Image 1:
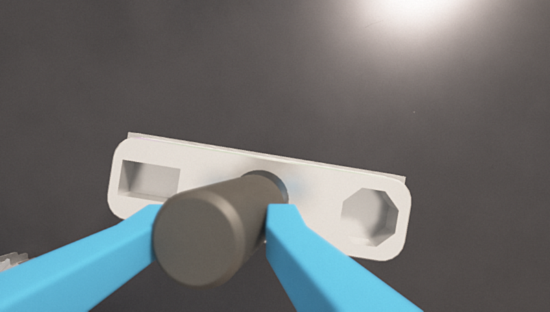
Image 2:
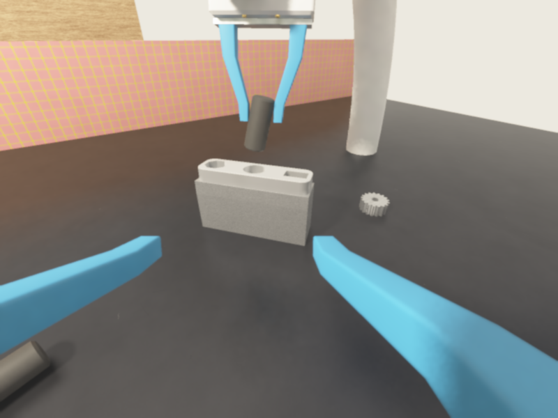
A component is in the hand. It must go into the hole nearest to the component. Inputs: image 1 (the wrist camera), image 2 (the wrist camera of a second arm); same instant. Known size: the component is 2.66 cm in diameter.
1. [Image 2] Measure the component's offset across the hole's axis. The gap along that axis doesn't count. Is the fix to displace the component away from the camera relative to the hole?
Yes
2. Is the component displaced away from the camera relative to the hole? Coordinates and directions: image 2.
No
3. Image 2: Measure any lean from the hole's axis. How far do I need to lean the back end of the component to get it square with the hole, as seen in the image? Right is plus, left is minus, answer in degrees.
-11°
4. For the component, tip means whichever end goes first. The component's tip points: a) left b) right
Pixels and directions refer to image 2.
a
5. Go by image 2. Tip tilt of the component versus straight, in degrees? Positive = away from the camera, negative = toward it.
+2°
